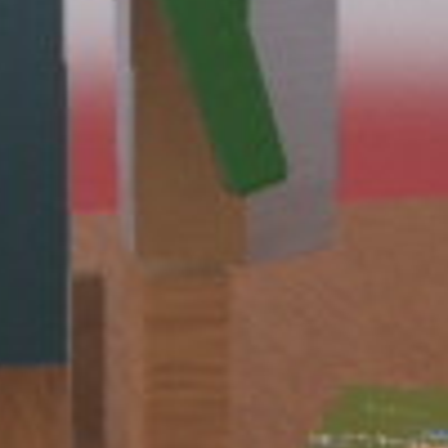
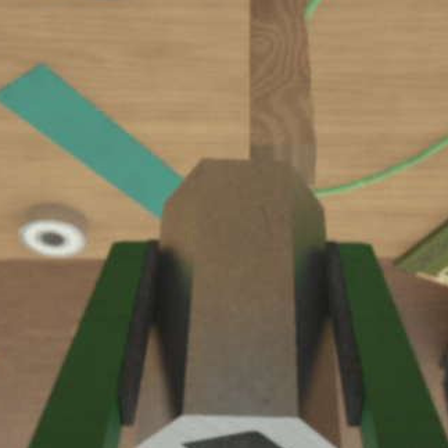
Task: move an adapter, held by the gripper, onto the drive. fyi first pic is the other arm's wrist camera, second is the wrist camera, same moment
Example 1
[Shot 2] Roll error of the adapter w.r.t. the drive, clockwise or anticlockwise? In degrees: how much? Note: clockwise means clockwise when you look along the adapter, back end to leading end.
25° anticlockwise

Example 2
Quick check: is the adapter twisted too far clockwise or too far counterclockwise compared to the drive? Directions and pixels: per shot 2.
counterclockwise

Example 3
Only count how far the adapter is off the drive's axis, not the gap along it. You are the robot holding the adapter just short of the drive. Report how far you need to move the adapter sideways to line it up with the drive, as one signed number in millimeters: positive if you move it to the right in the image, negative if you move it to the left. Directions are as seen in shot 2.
+7.7 mm

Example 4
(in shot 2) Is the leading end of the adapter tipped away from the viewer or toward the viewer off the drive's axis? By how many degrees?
1° away

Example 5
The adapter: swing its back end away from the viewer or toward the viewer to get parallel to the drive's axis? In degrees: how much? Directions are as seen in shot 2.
1° away

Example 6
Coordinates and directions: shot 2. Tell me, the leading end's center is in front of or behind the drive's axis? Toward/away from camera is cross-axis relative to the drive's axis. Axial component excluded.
Behind

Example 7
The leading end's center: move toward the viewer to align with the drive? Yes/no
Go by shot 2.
Yes

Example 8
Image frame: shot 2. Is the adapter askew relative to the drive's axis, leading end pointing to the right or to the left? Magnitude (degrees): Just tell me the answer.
1° right
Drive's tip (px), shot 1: (178, 267)
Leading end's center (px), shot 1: (222, 238)
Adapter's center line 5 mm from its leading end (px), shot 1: (222, 203)
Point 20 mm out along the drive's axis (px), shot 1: (178, 131)
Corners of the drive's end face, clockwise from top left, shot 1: (126, 259), (208, 254), (232, 275), (145, 280)
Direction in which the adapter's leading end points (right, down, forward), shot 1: [0.04, 0.96, 0.26]
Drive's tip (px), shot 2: (283, 166)
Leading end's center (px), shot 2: (244, 204)
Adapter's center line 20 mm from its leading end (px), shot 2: (242, 294)
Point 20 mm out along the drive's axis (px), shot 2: (286, 252)
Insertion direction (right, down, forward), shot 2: [0.00, -0.78, 0.63]
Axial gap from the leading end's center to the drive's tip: 5.8 mm
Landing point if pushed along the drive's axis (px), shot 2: (244, 181)
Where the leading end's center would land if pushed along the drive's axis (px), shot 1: (222, 278)
